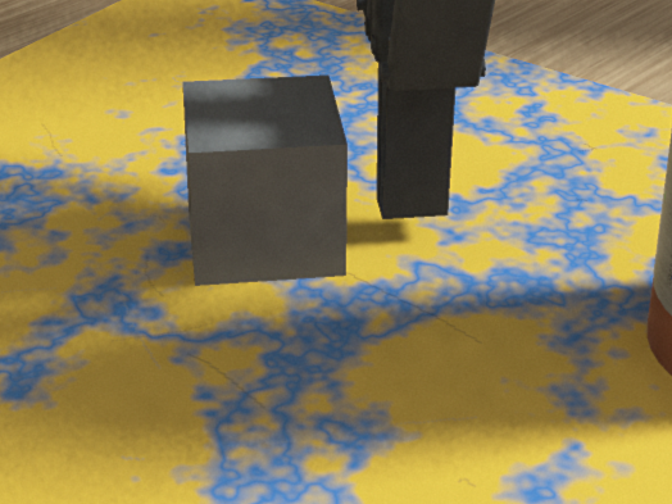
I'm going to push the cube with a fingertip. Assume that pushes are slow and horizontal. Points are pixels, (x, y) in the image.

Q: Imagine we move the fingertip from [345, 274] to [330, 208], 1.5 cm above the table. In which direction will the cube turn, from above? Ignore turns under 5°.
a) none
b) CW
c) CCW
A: c
